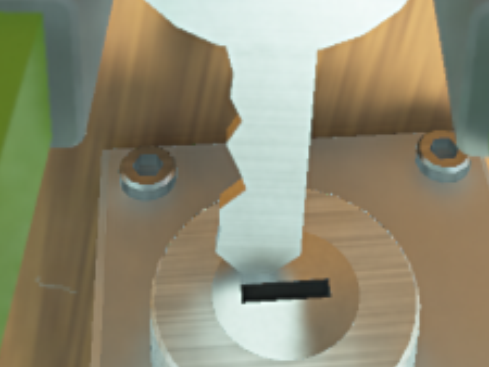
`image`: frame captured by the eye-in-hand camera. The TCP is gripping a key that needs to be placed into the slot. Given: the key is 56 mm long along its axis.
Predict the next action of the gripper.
Turn the key 6° counterclockwise, as seen from its back end. Move the key 3.1 mm right and 2.5 mm toward the camera. Then guide it straight in.
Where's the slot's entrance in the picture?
(285, 291)
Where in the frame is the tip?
(255, 266)
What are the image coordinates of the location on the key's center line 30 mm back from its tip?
(269, 29)
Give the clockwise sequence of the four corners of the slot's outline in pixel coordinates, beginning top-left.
(240, 284), (328, 278), (331, 297), (241, 304)
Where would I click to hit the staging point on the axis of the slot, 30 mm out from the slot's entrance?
(298, 51)
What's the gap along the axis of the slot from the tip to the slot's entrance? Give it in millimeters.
0.2 mm
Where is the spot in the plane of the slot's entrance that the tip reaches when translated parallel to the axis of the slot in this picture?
(255, 268)
